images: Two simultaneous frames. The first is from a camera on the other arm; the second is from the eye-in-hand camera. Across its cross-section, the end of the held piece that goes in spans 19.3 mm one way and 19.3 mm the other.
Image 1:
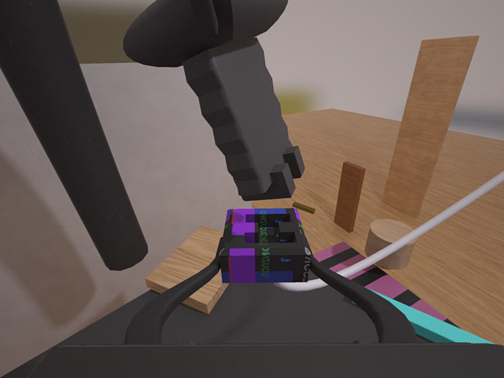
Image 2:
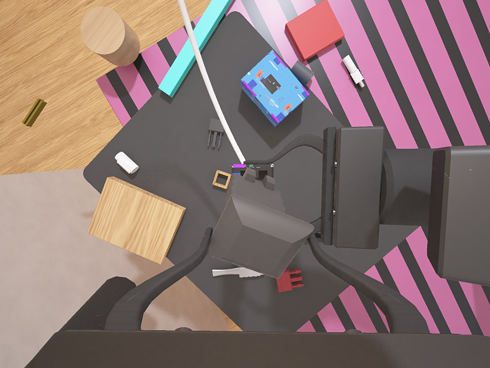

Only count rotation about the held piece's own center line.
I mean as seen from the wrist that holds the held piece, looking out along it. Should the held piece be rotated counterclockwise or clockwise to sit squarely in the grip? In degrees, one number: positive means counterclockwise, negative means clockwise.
25
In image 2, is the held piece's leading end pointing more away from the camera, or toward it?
Away
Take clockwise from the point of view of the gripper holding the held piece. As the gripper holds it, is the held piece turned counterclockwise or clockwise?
Clockwise
